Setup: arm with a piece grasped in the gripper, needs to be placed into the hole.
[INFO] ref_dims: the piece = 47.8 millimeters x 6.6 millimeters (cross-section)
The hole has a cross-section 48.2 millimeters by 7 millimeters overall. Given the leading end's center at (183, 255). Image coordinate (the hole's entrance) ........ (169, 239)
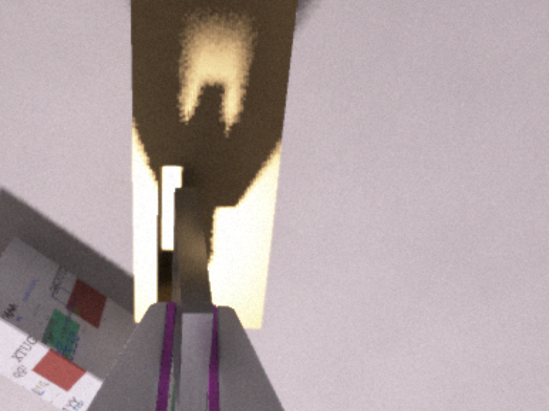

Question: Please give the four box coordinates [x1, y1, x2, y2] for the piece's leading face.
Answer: [171, 186, 197, 313]
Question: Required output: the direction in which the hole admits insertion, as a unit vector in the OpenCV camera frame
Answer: [0.08, -0.46, 0.89]
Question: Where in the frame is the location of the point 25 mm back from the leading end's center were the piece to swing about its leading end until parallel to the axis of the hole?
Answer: (179, 303)
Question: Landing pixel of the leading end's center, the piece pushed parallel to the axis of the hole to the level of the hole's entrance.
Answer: (184, 245)
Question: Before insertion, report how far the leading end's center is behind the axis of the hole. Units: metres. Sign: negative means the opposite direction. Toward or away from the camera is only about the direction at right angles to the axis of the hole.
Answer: 0.001
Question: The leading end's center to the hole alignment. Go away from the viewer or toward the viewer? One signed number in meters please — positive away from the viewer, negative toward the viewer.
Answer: -0.001
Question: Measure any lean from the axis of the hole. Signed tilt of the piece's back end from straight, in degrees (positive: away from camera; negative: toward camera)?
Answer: +6.3°
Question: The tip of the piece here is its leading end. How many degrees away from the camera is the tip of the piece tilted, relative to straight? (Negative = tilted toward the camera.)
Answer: -6.3°
